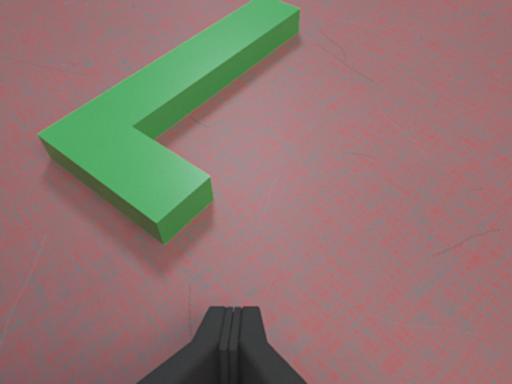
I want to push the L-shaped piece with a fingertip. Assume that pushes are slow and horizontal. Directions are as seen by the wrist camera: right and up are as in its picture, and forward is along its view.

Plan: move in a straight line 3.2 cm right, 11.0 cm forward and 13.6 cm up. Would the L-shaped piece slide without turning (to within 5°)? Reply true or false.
true
